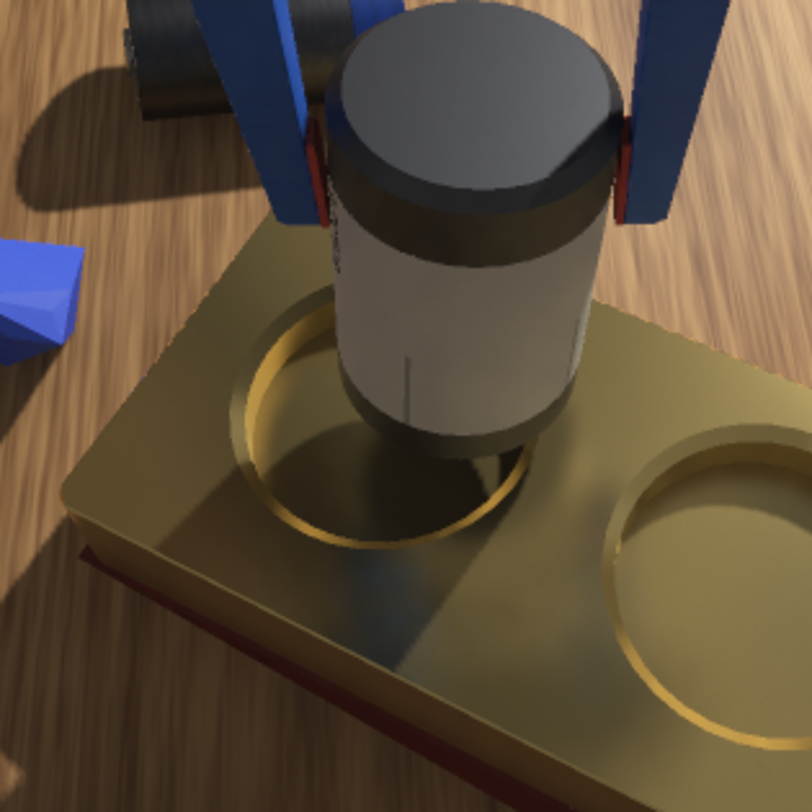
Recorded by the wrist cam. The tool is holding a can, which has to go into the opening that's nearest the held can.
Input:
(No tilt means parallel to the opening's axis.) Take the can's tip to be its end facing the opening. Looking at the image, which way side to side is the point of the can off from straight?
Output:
Left
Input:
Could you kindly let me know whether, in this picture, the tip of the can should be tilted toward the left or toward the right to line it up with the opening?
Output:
The tip should be tilted toward the right.
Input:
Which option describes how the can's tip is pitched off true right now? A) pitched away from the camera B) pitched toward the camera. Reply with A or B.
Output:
B
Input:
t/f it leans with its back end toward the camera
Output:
false
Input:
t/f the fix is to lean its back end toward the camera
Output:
true
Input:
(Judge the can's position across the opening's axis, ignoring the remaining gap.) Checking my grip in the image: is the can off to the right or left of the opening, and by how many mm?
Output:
Right, 11.4 mm
